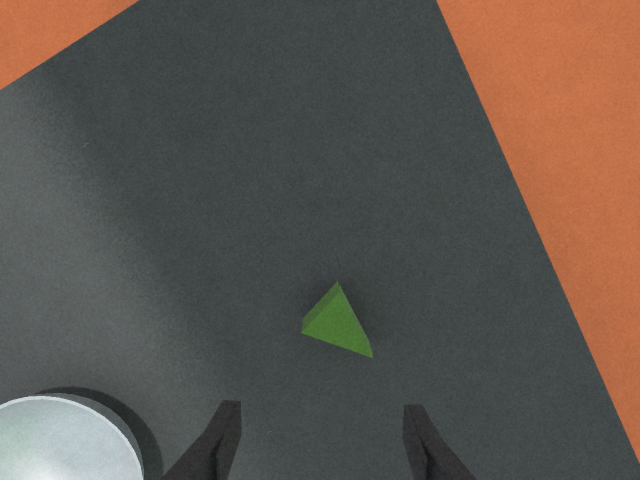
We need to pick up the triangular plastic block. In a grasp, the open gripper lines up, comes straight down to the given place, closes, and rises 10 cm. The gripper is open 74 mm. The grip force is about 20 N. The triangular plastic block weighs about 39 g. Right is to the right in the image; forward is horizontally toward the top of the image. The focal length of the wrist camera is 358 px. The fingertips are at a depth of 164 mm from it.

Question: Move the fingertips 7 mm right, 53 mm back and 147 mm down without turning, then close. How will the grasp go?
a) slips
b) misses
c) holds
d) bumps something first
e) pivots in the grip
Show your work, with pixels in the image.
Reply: Open fingertips: (289, 359) and (373, 361)
Their height above the table: 12 mm
Way in: clear.
Between the pads: nothing. They close 5 mm to the side of it.
Answer: b
